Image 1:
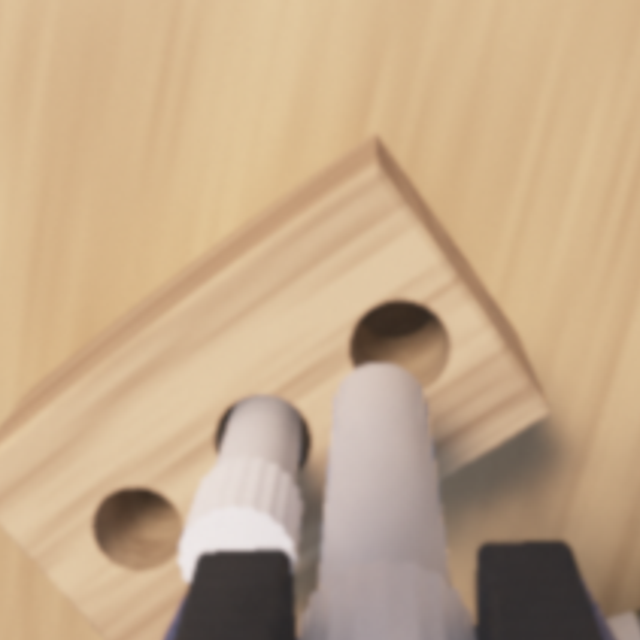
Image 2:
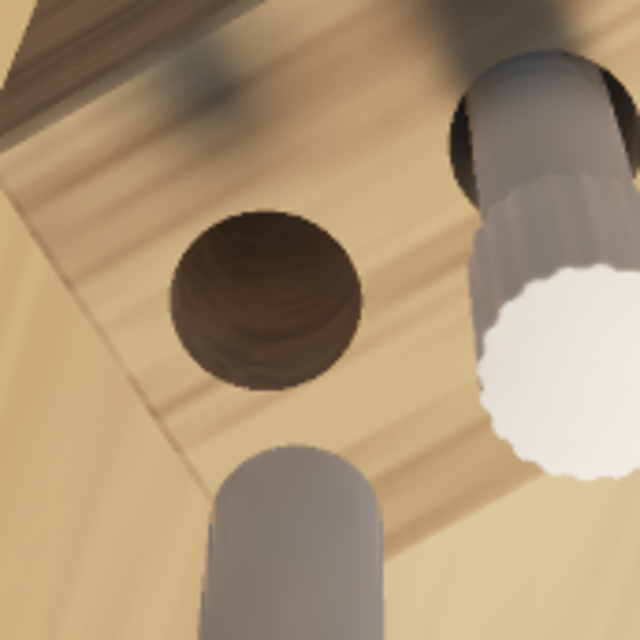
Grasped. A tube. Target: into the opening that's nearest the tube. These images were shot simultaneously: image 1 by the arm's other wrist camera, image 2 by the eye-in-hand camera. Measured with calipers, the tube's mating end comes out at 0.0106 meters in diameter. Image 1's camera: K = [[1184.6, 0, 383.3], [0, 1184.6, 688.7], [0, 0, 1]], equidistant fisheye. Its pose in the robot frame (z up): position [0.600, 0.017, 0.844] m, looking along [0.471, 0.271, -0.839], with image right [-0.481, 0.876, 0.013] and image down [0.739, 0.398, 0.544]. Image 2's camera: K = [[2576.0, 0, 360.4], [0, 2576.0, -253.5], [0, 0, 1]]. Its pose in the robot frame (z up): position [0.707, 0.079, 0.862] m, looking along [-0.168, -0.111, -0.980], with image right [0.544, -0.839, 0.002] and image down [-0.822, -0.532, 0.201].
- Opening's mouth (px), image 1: (399, 348)
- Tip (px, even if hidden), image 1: (380, 404)
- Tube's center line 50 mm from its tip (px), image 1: (386, 622)
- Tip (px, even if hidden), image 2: (296, 516)
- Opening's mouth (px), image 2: (265, 301)
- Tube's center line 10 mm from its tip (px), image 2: (292, 601)
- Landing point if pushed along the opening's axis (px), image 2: (305, 324)
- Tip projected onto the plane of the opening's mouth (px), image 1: (378, 337)
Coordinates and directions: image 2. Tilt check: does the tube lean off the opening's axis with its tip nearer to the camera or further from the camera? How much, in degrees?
0°
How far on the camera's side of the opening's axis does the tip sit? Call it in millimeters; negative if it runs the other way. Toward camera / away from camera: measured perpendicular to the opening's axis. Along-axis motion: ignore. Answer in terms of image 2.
-2
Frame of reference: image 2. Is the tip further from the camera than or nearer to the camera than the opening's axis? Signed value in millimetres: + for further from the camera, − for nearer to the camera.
+2
